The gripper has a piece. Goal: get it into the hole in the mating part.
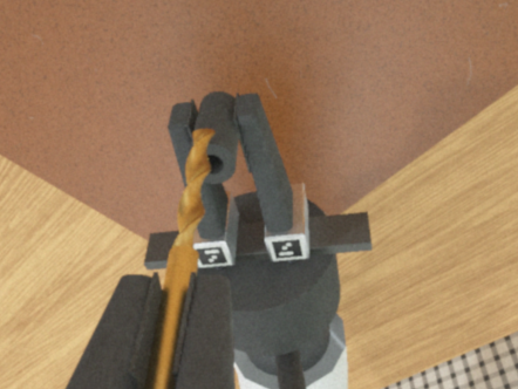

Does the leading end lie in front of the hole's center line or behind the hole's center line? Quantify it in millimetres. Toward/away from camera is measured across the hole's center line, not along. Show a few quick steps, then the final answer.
Leading end at [204, 133], hole at [211, 164]
Gap along the axis ≈ 7.1 mm
Pushed straight in, it lands at [206, 120]
Its miss has a component of 41.9 px toward the viewer
Scale that way ≈ 2.69 px/mm
Offset = 41.9 / 2.69 = 15.6 mm
Answer: 15.6 mm in front
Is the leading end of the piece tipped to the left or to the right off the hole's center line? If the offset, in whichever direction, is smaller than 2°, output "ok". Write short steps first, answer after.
Leading end at [204, 133]
50 mm back along its center line: [182, 263]
If it were straight, that would be at [180, 253]
The difference has a component of 3.9 px to the right
At about 4.48 px/mm, that's 3.9 / 4.48 = 0.9 mm
Its back end leans asin(0.9 / 50) = 1° that way, so its leading end points to the left
Answer: ok
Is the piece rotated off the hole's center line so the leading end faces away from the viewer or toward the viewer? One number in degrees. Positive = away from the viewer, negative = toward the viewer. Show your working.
If it were straight, the piece would be seen about 33° from end-on
It's seen about 36° from end-on
Its back end leans 36 - 33 = 3° away from the viewer, so its leading end points toward the viewer
Answer: -3
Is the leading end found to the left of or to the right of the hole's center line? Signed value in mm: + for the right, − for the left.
-4.0
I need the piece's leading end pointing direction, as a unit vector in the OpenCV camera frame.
[-0.01, -0.78, 0.63]
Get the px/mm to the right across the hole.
3.1
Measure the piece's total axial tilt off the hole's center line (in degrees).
4
